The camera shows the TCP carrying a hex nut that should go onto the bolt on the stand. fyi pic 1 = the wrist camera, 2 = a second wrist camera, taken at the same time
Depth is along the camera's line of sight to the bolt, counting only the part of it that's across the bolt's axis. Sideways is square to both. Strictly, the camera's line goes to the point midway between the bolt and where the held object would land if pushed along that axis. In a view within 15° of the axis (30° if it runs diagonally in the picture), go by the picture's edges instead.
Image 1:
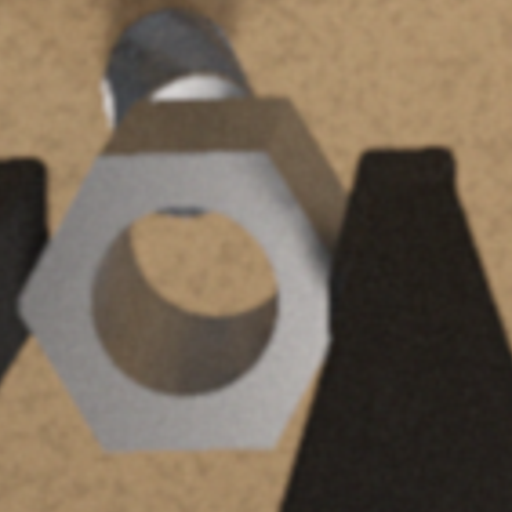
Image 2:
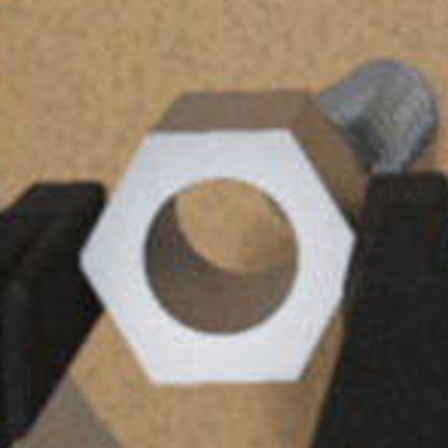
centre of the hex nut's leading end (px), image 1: (216, 229)
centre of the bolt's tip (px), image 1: (196, 146)
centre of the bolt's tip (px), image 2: (308, 175)
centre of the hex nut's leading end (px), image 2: (247, 200)
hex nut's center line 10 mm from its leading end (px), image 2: (228, 240)
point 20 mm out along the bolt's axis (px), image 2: (220, 245)
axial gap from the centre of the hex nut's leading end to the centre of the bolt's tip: 14.2 mm
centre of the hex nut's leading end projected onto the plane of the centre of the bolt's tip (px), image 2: (308, 155)
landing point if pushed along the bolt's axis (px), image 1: (196, 170)

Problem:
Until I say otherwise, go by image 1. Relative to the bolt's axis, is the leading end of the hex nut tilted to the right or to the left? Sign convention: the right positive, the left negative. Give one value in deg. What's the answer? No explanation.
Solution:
19

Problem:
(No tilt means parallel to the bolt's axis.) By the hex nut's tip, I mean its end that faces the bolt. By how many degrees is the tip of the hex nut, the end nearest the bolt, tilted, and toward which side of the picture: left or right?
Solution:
19° to the right

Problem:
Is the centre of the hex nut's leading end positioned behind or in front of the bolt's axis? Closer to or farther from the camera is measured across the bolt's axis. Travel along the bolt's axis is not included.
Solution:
behind

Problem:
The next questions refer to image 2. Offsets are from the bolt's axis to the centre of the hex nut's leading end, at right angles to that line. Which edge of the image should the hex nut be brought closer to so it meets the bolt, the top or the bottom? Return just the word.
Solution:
bottom

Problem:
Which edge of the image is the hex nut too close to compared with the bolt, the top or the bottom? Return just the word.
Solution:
top
